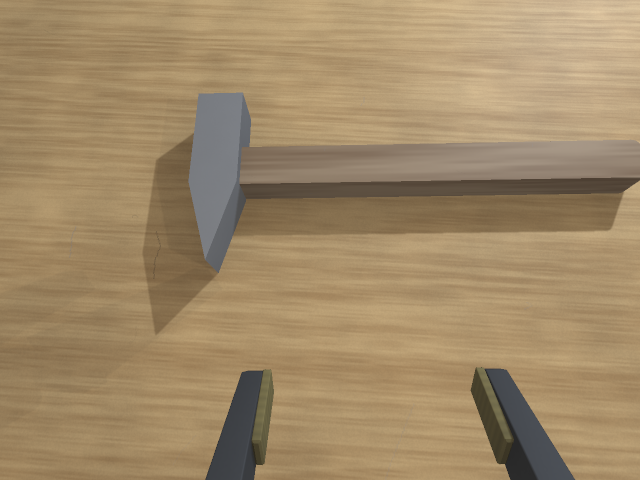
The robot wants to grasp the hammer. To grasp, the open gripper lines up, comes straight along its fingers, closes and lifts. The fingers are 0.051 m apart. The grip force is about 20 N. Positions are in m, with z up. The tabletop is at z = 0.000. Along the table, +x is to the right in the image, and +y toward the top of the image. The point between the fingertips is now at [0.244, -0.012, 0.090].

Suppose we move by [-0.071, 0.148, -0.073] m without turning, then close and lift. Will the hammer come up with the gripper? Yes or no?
Yes

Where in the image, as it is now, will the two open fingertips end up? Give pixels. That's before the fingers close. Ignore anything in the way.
[172, 97] and [264, 95]
